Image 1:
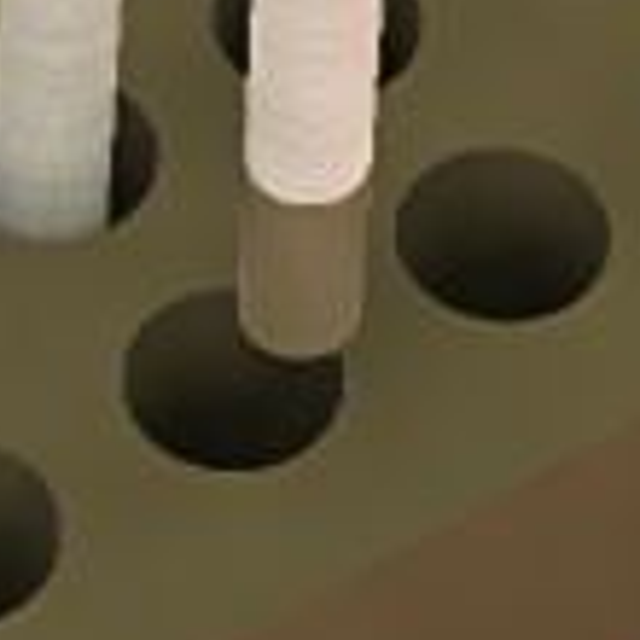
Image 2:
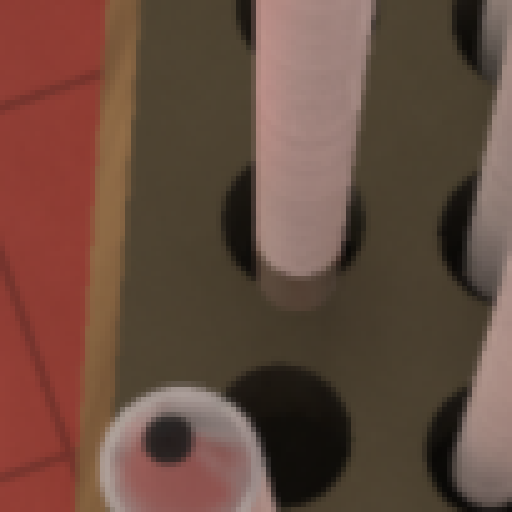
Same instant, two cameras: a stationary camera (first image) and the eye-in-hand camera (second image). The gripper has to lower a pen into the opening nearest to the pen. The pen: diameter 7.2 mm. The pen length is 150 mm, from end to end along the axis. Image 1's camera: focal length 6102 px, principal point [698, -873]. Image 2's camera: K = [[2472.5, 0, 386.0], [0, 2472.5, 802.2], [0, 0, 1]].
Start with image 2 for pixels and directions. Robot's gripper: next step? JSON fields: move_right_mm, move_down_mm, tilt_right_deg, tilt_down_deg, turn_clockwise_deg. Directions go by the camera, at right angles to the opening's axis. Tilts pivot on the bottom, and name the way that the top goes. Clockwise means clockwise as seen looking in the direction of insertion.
{"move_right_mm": -0.4, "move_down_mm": -5.1, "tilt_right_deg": -2, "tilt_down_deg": 0, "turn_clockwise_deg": 0}
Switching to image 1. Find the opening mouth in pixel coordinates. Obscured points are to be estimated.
[232, 379]
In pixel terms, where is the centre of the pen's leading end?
[298, 319]
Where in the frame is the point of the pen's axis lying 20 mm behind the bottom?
[311, 97]
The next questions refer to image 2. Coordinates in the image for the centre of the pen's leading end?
[297, 274]
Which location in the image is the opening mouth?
[293, 220]
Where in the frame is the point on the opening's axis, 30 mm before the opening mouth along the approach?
[285, 125]
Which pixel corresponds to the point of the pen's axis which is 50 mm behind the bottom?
[307, 109]
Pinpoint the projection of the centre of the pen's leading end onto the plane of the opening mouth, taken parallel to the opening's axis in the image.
[297, 277]
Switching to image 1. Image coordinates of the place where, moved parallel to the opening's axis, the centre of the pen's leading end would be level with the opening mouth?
[297, 332]
